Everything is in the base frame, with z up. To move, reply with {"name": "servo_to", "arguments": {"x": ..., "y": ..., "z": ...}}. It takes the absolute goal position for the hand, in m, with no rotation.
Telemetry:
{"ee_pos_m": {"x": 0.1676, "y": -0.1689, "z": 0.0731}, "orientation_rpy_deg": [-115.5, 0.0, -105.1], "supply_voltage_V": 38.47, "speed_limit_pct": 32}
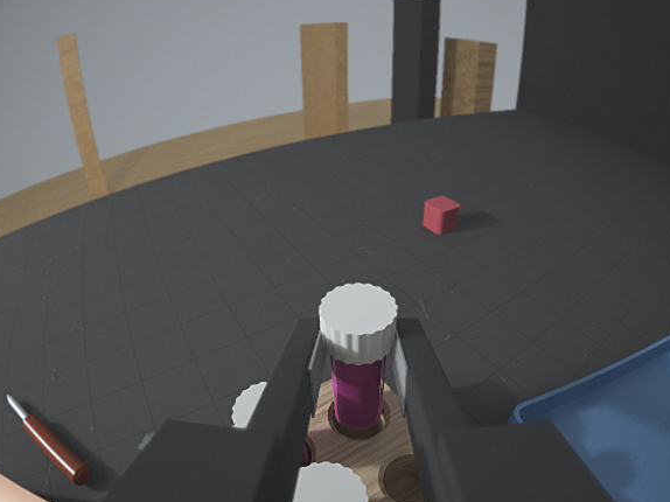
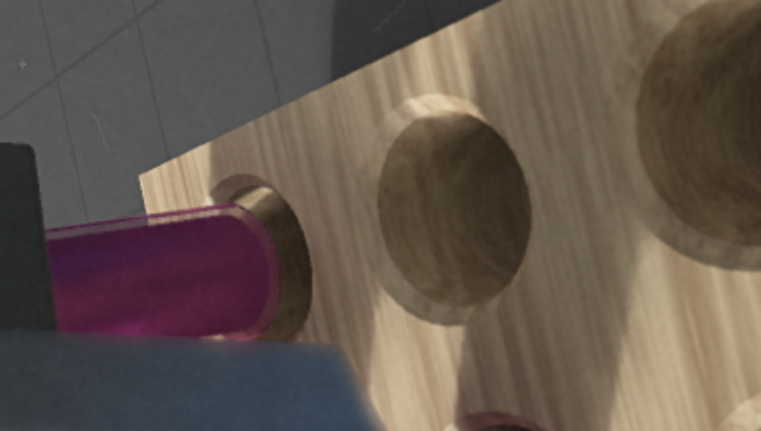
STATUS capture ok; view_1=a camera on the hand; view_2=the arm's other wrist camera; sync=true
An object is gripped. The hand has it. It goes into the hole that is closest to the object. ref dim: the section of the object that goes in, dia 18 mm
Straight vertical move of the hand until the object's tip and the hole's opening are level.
{"name": "servo_to", "arguments": {"x": 0.1676, "y": -0.1689, "z": 0.0719}}
